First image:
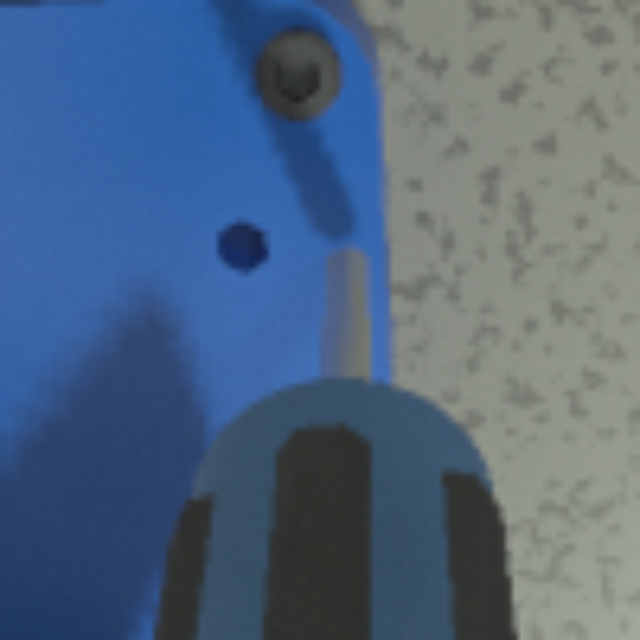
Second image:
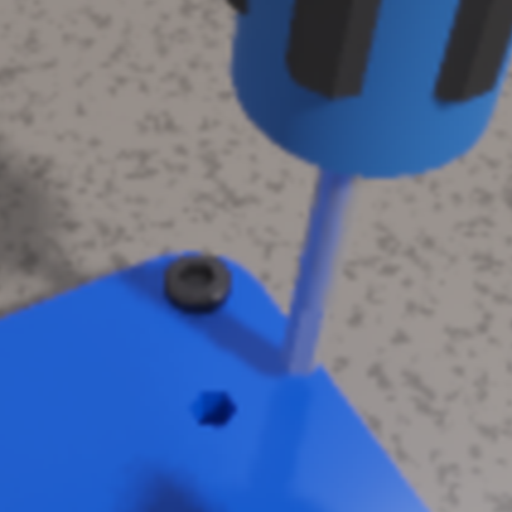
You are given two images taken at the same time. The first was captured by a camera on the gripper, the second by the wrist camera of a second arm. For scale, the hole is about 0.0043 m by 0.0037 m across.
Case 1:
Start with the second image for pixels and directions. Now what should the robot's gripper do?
Tilt the gripped item's tail end 5° left and 4° to the far side, pivoting on its tip. Twist it 4° counterclockwise, as seen from its tail end. Move the gripped item 7.4 mm left and 3.3 mm to the near side. Then slide it straight in.
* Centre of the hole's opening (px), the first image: (242, 247)
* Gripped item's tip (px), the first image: (347, 265)
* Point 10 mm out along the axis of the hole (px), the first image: (228, 291)
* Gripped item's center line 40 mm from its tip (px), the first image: (342, 564)
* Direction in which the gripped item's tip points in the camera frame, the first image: [0.02, -0.59, 0.81]
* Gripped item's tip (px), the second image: (299, 361)
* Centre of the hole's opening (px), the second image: (213, 408)
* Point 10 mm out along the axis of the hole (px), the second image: (211, 337)
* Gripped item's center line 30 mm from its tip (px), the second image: (352, 123)
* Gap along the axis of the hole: 2.7 mm
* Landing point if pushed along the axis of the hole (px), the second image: (298, 379)
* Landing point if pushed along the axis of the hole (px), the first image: (349, 254)
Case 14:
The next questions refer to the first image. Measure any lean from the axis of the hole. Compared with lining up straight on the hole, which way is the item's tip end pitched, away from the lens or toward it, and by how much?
Toward the lens, 5°
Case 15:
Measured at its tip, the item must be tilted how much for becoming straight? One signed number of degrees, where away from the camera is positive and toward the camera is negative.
+5°
